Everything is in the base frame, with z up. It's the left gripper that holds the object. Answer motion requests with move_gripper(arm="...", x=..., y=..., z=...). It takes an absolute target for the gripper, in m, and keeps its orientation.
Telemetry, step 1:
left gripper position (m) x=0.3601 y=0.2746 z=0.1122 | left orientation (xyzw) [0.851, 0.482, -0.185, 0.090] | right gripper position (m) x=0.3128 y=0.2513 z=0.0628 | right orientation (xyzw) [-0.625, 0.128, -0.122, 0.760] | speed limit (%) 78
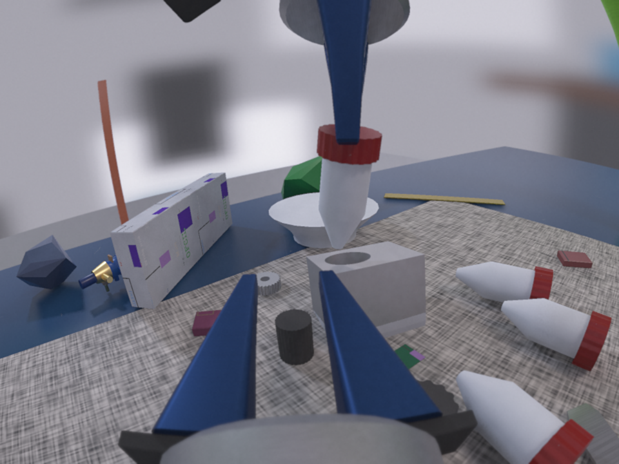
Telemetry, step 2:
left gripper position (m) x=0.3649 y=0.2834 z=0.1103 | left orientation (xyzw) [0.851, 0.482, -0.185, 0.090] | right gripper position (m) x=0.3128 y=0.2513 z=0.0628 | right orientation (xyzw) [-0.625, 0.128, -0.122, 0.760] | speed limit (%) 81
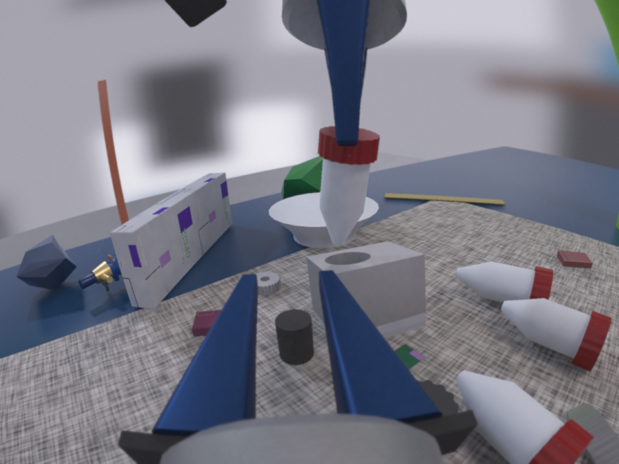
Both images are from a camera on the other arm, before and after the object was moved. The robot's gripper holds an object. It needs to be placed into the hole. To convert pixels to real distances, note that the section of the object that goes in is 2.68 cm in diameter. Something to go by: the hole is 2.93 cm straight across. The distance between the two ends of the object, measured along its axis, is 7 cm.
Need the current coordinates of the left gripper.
x=0.3649 y=0.2834 z=0.1103

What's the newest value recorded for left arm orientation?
[0.851, 0.482, -0.185, 0.090]
